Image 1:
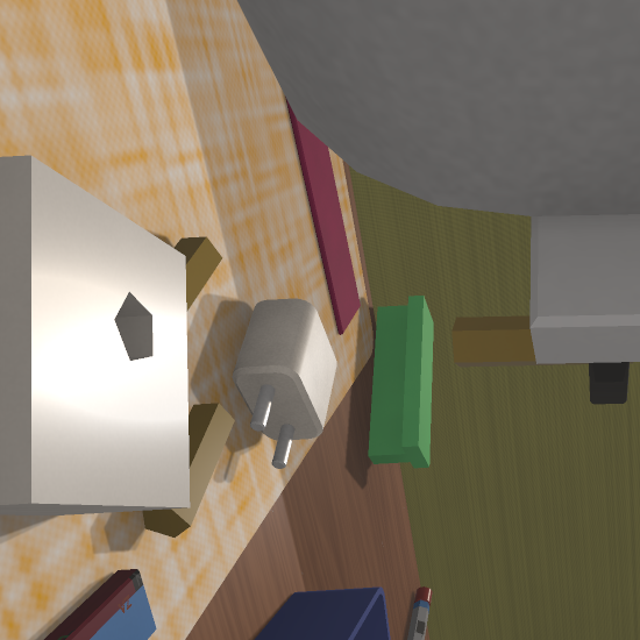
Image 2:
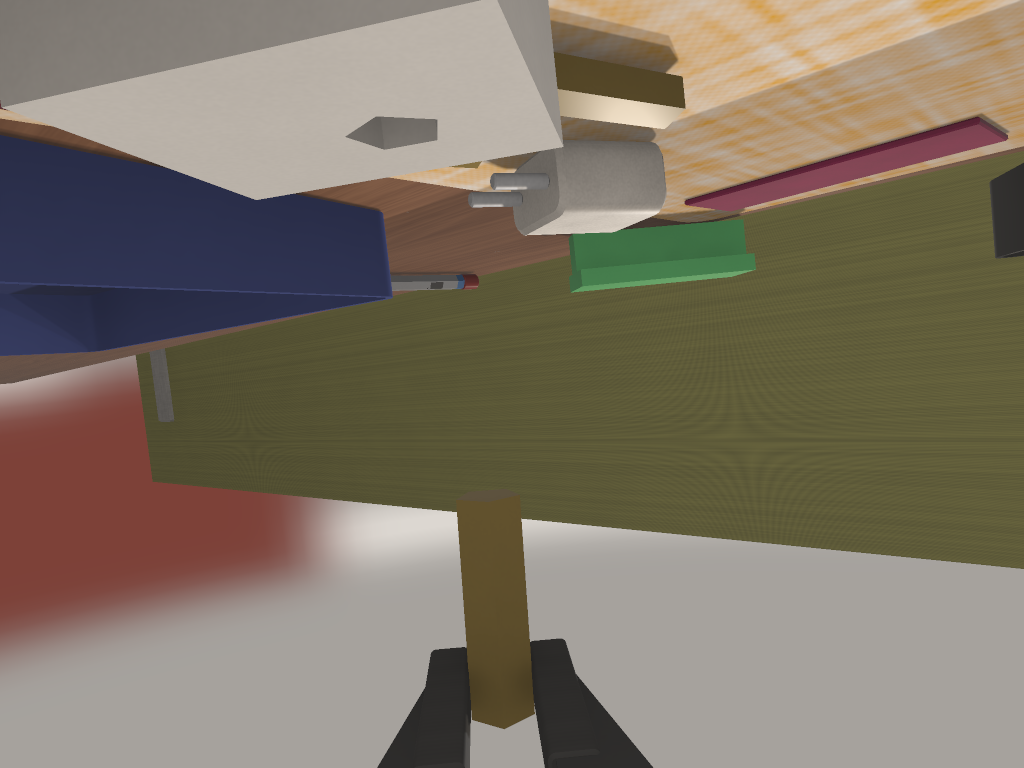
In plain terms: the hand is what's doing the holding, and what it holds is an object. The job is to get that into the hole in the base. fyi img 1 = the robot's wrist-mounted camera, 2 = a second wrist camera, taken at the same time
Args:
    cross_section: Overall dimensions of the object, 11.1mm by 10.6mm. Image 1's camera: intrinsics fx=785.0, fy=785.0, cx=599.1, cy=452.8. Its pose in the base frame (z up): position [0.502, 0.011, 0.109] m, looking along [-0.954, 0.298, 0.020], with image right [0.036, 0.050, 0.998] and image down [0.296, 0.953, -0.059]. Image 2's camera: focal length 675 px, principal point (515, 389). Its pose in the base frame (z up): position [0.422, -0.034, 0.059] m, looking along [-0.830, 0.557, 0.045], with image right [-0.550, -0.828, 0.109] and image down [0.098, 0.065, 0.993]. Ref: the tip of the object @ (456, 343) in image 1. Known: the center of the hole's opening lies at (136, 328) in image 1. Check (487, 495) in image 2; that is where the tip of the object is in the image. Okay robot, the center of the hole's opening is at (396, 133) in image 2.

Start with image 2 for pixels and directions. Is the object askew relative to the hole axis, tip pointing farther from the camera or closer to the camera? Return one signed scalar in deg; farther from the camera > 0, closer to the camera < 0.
0
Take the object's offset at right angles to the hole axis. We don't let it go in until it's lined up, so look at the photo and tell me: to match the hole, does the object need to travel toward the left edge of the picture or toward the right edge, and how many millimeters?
Toward the left edge, 7.6 mm
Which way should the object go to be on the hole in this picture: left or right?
left
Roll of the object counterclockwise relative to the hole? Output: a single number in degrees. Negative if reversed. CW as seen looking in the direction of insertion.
-15
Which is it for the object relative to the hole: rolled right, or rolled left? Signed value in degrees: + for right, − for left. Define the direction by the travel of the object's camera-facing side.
15
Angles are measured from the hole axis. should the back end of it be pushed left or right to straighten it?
right
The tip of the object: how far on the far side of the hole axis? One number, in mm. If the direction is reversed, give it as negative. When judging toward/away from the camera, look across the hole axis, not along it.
25.1
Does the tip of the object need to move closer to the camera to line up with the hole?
Yes
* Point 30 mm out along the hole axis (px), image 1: (297, 319)
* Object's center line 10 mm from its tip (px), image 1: (501, 342)
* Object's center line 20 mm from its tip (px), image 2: (495, 606)
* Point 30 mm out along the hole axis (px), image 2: (421, 354)
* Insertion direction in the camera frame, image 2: [-0.11, -0.99, -0.04]
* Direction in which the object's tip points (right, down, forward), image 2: [-0.07, -1.00, -0.04]
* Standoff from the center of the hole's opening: 55.5 mm
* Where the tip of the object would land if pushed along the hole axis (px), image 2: (452, 179)
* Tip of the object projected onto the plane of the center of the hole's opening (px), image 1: (204, 357)
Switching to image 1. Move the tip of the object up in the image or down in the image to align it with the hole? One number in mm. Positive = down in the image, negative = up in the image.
-6.5
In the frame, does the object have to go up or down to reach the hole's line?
It has to go up in the frame.
